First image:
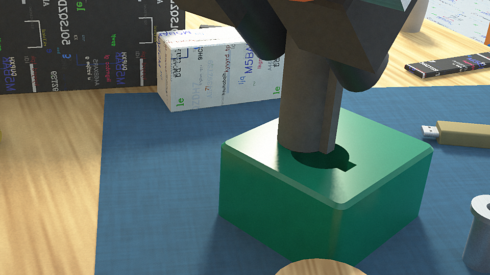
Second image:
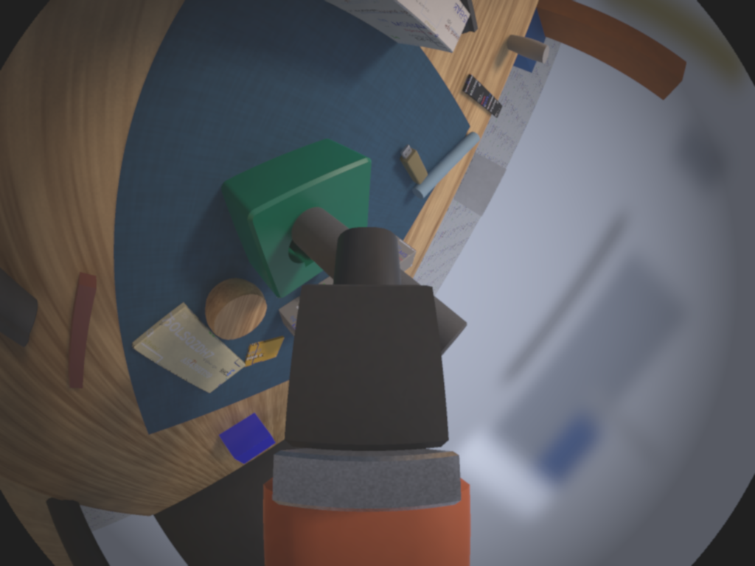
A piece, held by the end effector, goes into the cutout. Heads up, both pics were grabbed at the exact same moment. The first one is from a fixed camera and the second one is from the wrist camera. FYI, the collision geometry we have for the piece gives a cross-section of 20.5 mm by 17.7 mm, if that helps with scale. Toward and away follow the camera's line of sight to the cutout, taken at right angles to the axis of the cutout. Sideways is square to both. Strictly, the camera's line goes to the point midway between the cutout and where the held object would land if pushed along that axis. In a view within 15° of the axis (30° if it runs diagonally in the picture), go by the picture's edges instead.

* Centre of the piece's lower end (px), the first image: (302, 141)
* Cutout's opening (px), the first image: (320, 153)
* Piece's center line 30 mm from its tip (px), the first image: (311, 60)
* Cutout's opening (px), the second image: (307, 244)
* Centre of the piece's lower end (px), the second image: (309, 226)
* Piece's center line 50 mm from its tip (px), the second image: (402, 306)
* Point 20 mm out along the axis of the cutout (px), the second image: (337, 271)
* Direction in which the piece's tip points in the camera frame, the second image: [-0.70, -0.60, 0.39]
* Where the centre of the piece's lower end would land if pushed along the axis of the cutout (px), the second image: (309, 225)
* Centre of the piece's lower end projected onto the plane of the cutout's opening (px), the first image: (302, 141)
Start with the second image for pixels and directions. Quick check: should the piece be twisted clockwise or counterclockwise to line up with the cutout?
clockwise
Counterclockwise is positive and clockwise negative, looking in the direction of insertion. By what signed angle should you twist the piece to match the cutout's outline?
-3°
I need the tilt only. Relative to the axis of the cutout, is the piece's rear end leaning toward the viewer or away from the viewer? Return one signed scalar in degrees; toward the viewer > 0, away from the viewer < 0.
0
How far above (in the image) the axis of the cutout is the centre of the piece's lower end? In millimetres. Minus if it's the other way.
5.9
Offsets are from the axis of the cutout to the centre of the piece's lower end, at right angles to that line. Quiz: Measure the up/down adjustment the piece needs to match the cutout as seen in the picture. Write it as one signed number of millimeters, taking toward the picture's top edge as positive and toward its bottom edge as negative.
-5.9 mm
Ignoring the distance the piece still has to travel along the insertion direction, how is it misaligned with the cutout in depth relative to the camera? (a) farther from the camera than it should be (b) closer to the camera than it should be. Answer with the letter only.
b
